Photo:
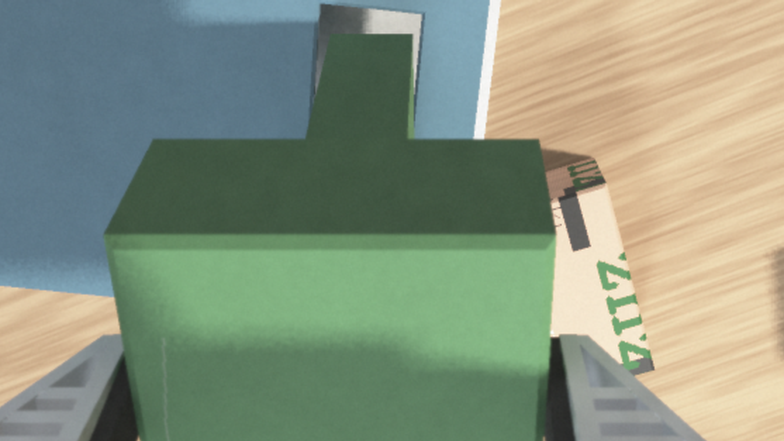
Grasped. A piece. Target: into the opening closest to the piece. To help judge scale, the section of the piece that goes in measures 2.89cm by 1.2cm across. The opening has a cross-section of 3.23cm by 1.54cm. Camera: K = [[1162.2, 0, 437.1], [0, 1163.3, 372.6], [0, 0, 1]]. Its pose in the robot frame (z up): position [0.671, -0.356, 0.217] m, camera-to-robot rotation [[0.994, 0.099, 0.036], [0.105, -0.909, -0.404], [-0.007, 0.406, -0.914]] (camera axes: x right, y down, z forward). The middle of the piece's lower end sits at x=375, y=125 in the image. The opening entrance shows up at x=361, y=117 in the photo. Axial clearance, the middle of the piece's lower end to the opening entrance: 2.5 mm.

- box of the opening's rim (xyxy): [306, 3, 421, 222]
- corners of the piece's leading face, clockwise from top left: x=339, y=39, x=405, y=39, x=408, y=204, x=346, y=204
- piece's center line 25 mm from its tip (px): x=366, y=195
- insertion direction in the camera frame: [0.01, -0.41, 0.91]
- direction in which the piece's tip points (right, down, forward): [0.00, -0.56, 0.83]
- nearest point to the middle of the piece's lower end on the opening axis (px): x=360, y=120
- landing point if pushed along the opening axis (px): x=376, y=122

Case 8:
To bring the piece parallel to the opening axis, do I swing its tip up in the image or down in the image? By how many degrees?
10° down

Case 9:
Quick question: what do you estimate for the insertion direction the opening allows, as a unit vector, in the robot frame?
[0.00, 0.00, -1.00]

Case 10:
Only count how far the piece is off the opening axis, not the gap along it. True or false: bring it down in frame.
False

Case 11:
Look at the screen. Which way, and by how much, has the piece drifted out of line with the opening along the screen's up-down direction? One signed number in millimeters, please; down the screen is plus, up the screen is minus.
+0.7 mm

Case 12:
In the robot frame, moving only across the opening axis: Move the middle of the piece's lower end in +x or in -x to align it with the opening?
-x

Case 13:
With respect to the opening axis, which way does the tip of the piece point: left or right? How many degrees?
0°

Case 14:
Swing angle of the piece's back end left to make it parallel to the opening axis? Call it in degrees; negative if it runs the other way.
0

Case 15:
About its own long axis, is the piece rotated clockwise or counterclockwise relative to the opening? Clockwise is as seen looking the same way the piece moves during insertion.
counterclockwise

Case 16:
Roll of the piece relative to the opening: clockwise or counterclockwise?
counterclockwise

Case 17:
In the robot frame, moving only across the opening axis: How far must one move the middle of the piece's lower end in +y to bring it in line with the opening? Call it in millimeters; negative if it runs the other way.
0.5

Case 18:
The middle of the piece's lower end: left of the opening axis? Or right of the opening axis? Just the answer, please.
right
